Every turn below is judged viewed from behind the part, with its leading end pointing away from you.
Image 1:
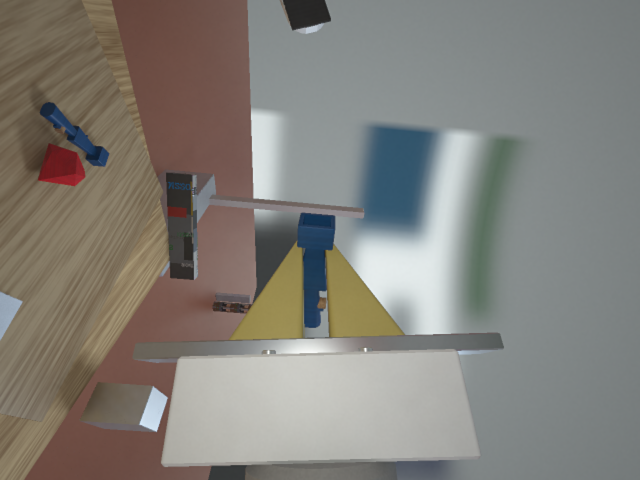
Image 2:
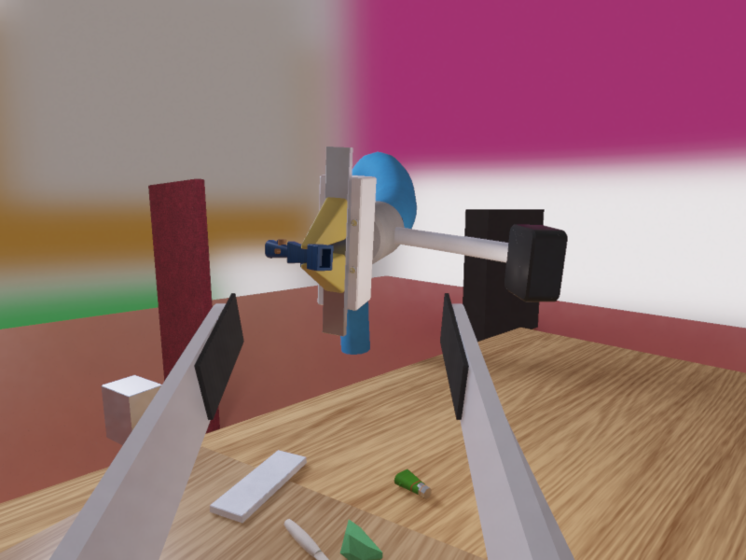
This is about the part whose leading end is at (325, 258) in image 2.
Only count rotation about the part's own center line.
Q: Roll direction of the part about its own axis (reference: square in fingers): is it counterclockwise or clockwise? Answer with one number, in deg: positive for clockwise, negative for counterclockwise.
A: -5.1
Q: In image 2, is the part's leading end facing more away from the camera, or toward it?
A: toward
